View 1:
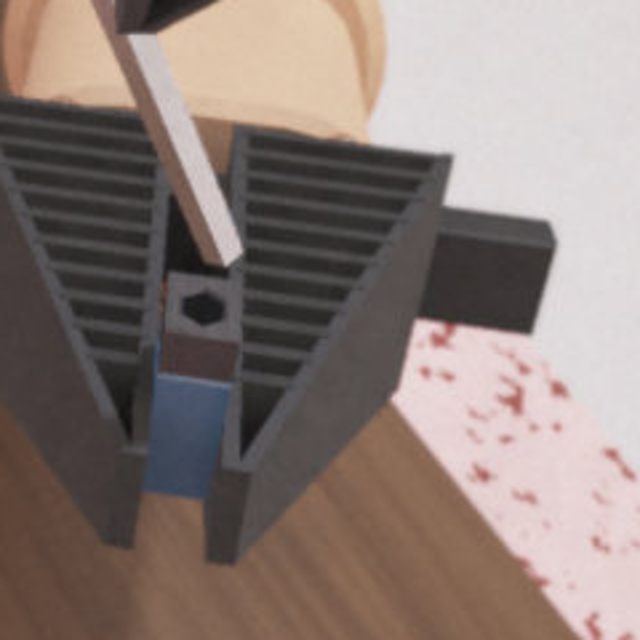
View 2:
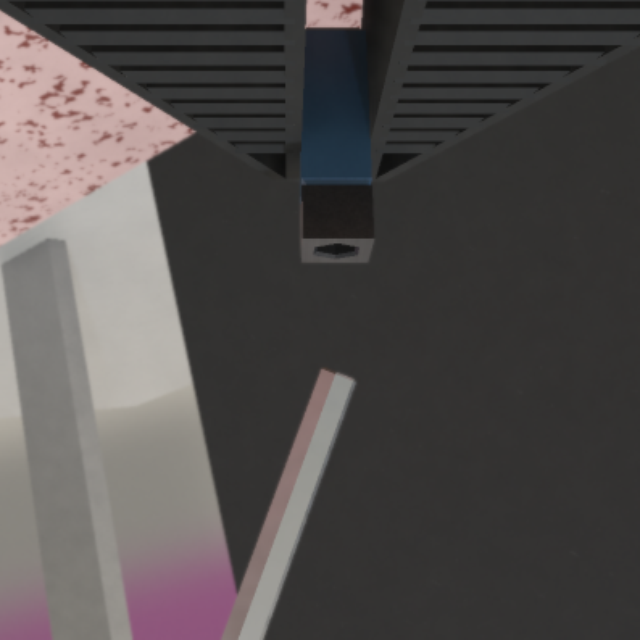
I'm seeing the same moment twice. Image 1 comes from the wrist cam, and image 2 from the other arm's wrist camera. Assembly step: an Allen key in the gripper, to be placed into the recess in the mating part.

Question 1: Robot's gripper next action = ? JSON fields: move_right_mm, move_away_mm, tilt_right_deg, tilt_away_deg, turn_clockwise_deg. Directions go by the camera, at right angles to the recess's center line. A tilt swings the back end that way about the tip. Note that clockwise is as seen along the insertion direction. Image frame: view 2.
{"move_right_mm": -0.1, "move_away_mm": -3.9, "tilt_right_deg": 22, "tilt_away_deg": -11, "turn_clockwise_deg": 12}
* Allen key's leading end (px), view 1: (222, 249)
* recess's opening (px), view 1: (203, 306)
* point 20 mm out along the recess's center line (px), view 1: (234, 144)
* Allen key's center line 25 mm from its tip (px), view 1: (142, 62)
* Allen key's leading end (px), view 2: (339, 373)
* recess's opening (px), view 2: (336, 251)
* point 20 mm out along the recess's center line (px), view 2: (341, 464)
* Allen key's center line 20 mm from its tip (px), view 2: (264, 578)
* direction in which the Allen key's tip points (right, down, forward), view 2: [0.36, -0.91, 0.20]
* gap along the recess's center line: 11.2 mm
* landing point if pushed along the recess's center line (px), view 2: (337, 263)
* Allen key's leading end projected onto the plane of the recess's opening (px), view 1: (205, 338)

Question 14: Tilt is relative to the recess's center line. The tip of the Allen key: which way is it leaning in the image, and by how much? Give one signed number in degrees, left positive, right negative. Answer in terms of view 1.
-20°

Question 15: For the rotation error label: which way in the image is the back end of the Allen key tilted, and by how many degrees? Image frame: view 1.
Left, 20°

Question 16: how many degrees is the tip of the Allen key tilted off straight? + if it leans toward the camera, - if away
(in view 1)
-14°

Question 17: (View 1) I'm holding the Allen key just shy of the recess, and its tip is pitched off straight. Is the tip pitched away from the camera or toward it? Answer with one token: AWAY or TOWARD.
AWAY
